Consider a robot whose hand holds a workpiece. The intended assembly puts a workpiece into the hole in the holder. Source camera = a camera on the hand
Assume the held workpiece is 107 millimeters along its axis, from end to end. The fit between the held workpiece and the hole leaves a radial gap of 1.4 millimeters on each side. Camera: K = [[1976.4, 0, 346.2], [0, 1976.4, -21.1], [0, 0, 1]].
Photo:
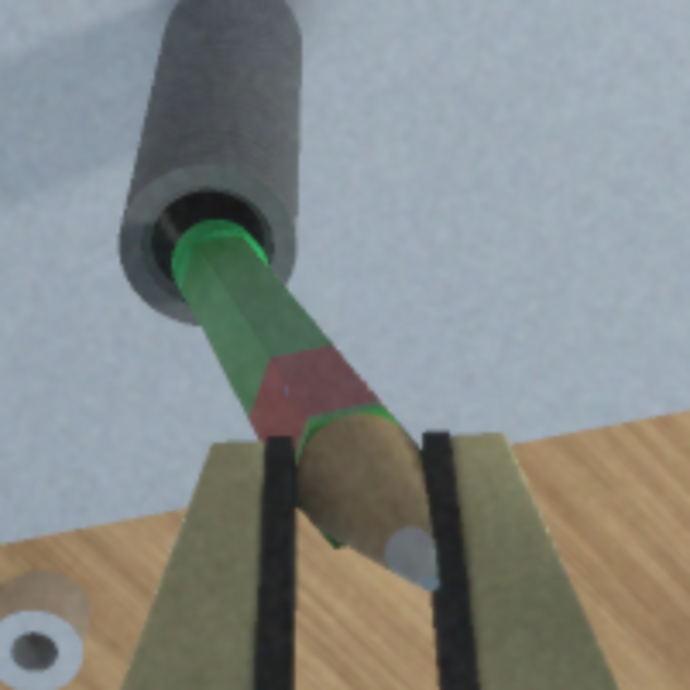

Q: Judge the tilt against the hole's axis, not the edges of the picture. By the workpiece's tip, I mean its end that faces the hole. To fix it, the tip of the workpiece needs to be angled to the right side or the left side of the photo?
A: It needs to be angled to the right side.

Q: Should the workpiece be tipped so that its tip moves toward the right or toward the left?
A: Its tip should move toward the right.

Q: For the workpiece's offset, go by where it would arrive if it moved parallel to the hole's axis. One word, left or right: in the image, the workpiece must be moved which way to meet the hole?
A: left

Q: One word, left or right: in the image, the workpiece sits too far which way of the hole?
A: right

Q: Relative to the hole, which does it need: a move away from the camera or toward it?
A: toward

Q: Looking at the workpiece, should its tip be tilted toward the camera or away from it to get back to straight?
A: toward

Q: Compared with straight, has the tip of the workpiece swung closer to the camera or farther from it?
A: farther
